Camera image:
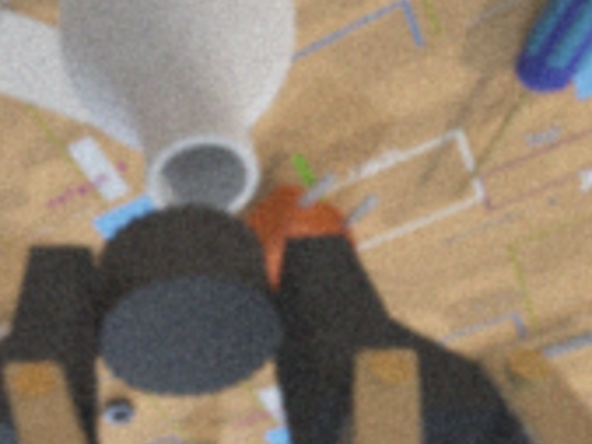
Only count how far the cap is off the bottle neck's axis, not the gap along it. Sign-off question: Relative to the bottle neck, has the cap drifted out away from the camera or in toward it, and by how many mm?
In toward the camera, 3.1 mm
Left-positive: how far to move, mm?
-5.7 mm
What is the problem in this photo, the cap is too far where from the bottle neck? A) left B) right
A
